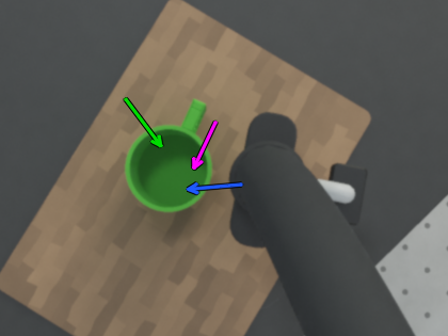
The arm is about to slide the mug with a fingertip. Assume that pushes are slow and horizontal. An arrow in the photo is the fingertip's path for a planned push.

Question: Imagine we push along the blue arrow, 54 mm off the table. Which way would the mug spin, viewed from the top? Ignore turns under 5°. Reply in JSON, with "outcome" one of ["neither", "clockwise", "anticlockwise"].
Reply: {"outcome": "clockwise"}
